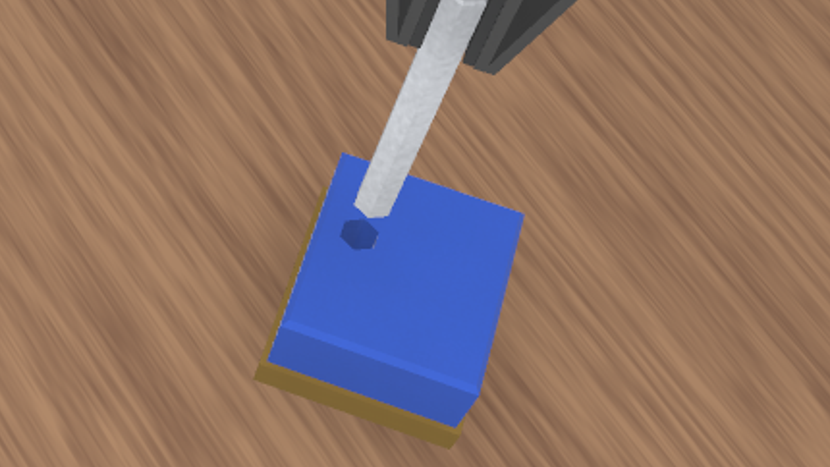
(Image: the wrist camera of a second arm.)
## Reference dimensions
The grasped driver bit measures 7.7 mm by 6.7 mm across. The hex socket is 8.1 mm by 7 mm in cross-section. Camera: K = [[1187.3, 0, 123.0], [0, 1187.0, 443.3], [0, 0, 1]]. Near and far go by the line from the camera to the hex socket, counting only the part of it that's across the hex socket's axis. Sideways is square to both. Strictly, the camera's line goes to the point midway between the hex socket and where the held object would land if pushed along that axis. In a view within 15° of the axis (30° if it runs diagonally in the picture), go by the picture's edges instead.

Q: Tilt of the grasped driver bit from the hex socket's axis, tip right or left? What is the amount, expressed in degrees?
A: 0.0°
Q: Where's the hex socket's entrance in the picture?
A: (359, 234)
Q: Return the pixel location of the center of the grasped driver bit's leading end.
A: (372, 204)
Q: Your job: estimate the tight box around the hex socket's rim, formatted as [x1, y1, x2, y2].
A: [340, 219, 378, 249]
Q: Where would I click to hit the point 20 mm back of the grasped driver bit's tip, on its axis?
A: (404, 132)
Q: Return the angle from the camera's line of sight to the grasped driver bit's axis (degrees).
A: 41.4°
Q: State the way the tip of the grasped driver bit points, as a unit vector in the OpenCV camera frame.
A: [-0.09, 0.45, 0.89]
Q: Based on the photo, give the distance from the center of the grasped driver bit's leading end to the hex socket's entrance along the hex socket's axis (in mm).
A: 9.4 mm
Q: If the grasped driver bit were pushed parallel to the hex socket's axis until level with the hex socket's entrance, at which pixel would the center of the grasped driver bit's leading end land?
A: (359, 234)
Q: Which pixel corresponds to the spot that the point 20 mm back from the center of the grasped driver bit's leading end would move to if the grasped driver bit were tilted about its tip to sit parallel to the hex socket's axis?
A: (404, 132)
